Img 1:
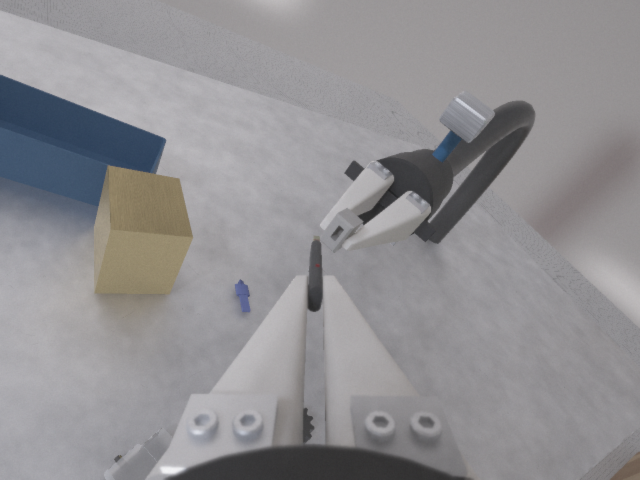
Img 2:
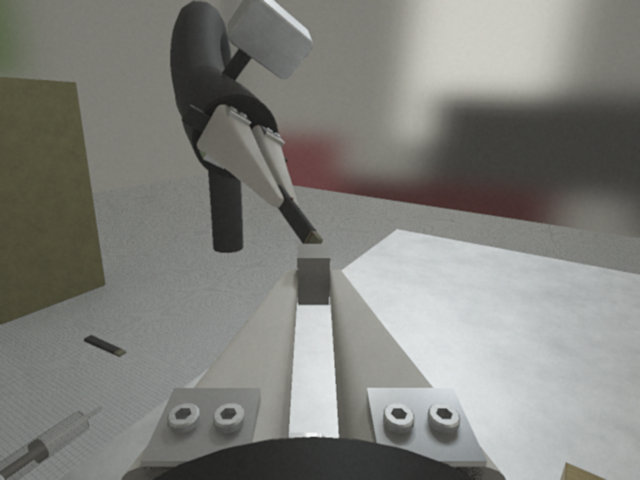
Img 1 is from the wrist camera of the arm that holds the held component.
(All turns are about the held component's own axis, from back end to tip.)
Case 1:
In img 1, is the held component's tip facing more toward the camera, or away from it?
away
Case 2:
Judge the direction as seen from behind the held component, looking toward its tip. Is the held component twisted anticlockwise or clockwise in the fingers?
clockwise
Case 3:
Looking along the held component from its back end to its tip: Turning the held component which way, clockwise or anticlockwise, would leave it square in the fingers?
anticlockwise
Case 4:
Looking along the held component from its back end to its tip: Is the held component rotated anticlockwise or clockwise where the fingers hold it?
clockwise
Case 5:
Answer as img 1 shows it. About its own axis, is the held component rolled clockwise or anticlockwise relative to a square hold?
clockwise
